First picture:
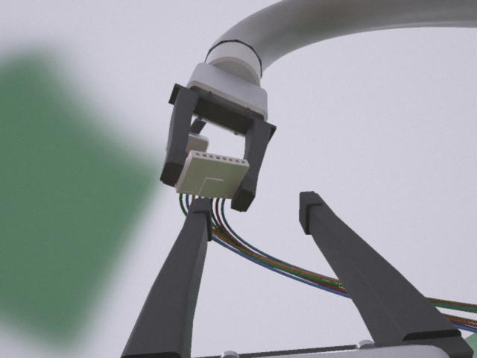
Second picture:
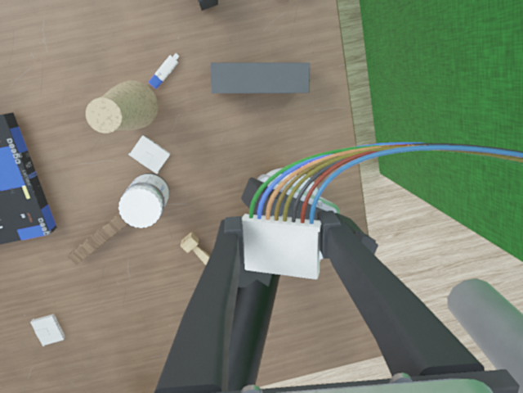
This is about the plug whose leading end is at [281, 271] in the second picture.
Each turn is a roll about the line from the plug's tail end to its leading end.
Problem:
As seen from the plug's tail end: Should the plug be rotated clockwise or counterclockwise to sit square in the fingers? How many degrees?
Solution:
counterclockwise, 21°

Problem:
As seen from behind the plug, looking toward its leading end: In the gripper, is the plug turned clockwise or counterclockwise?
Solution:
clockwise

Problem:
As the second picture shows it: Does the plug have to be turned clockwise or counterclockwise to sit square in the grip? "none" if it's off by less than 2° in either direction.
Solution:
counterclockwise

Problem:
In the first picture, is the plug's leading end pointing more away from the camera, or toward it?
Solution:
toward

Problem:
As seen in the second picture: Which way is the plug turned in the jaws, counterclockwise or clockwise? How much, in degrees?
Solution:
clockwise, 21°
